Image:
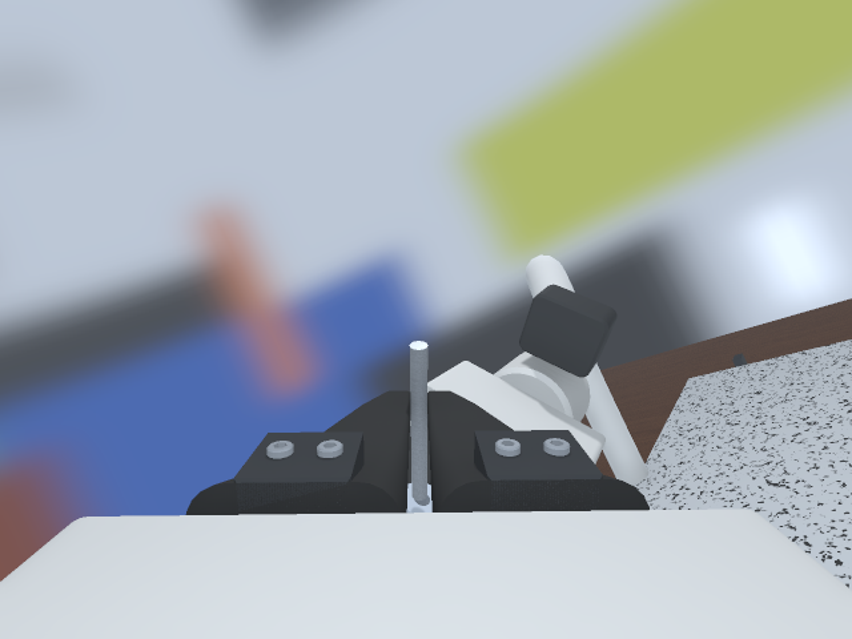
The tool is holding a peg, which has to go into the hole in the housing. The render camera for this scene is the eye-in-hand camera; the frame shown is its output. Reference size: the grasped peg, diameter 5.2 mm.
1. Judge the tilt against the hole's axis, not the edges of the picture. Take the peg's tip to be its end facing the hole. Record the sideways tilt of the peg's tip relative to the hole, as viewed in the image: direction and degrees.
Right, 14°
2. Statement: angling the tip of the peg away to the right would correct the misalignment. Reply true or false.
false
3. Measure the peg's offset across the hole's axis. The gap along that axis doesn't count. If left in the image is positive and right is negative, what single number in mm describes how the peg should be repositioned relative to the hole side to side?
-1.3 mm
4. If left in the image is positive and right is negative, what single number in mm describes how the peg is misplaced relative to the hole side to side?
+1.3 mm
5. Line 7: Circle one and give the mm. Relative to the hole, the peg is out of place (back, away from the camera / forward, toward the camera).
Forward, toward the camera, 3.0 mm
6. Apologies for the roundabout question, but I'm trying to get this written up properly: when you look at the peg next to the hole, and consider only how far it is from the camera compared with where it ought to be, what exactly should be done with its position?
Move it farther from the camera
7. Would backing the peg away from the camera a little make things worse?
No
